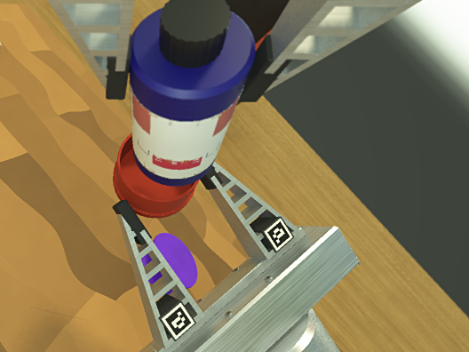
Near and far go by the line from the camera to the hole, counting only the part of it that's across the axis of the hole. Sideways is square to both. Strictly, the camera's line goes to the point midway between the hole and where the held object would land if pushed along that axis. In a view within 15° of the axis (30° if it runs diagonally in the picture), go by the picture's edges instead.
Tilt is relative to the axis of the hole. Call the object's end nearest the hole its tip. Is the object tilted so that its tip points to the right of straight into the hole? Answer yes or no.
yes
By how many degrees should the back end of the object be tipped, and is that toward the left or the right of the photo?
6°, toward the right.
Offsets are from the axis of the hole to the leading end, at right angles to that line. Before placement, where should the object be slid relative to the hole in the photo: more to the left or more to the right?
It should be slid more to the left.
